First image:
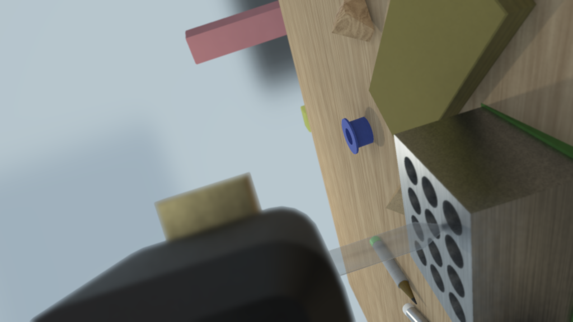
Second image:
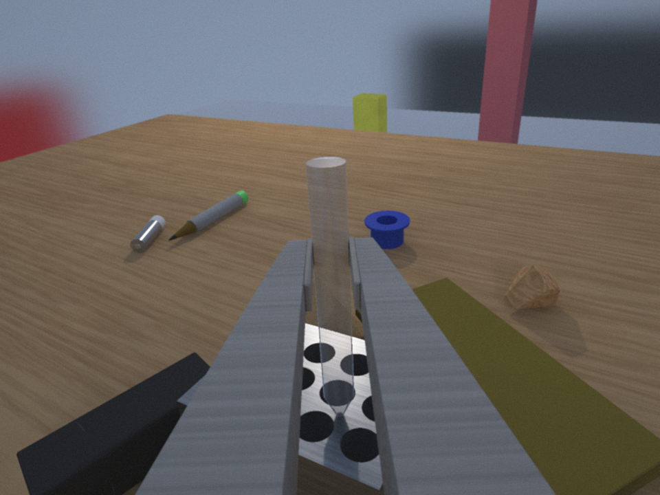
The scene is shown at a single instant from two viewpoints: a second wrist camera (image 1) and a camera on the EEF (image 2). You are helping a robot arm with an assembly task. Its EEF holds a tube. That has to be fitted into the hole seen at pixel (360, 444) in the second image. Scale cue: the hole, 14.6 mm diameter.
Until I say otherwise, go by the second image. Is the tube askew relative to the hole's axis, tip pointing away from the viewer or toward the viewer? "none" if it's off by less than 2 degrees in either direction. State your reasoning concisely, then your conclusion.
If it were straight, the tube would be seen about 44° from end-on
It's seen about 43° from end-on
Its back end leans 44 - 43 = 1° toward the viewer, so its tip points away from the viewer
=> none
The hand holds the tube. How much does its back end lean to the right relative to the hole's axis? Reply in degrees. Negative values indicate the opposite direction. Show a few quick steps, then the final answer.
Tip at [339, 414]
50 mm back along its center line: [333, 302]
If it were straight, that would be at [336, 302]
The difference has a component of 2.3 px to the left
At about 3.03 px/mm, that's 2.3 / 3.03 = 0.8 mm
Its back end leans asin(0.8 / 50) = 1° that way, so its tip points to the right
=> -1
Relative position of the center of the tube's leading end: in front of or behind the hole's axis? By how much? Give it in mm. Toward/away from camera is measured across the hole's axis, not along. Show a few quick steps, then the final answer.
The second image: tip at [339, 414], hole at [360, 444]
The first image: tip at [441, 227], hole at [451, 217]
Let g be the gap along the axis, d the offset away from the second image's camera, and s the offset to the right in the second image
s ≈ -7.3 mm
In the second image it looks 10.3 mm out along the axis: 0.65 g + 0.76 d + 0.03 s = 10.3
In the first image it looks 5.3 mm out along the axis: 0.94 g + 0.32 d - 0.11 s = 5.3
Solving: g = 0.1 mm, d = 13.8 mm
=> 13.8 mm behind
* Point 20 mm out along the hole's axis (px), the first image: [403, 233]
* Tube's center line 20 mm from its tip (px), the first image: [397, 242]
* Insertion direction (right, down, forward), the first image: [0.95, -0.30, 0.00]
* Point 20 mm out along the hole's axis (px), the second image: [360, 401]
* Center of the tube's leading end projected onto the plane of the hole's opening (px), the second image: [340, 414]
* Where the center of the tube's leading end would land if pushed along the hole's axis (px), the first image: [442, 227]
